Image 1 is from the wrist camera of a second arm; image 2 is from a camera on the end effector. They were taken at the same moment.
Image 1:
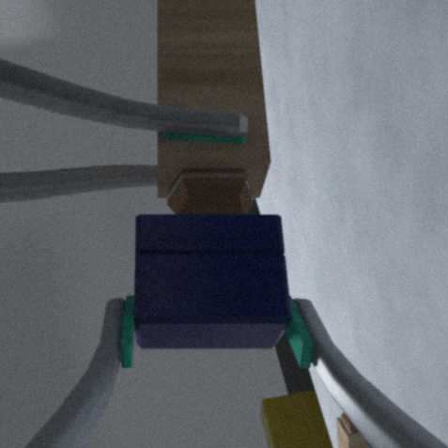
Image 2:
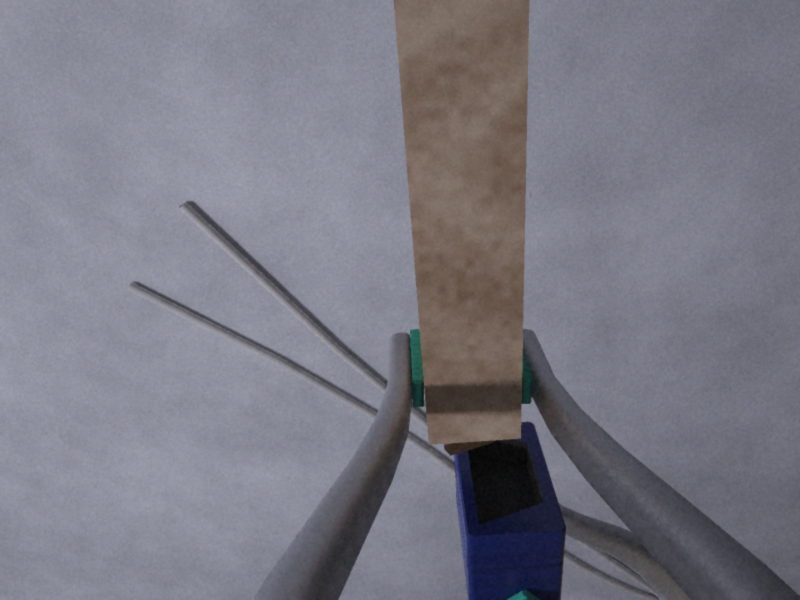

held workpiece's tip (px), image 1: (212, 206)
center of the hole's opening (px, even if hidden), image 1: (205, 234)
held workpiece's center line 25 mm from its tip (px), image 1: (208, 124)
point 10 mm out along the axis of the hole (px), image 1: (204, 196)
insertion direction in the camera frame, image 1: [0.00, 0.91, -0.41]
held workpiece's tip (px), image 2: (467, 423)
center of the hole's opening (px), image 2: (503, 472)
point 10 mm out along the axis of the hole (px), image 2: (503, 435)
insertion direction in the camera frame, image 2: [0.08, 0.87, 0.48]
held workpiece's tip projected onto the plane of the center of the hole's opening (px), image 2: (469, 465)
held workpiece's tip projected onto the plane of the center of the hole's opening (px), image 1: (214, 248)

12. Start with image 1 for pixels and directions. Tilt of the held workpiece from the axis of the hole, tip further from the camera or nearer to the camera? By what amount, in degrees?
0°

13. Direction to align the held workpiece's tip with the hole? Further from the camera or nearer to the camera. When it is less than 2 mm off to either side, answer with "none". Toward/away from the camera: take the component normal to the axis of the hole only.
nearer

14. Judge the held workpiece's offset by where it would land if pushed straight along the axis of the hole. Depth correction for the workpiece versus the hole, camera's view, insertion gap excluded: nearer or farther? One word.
nearer
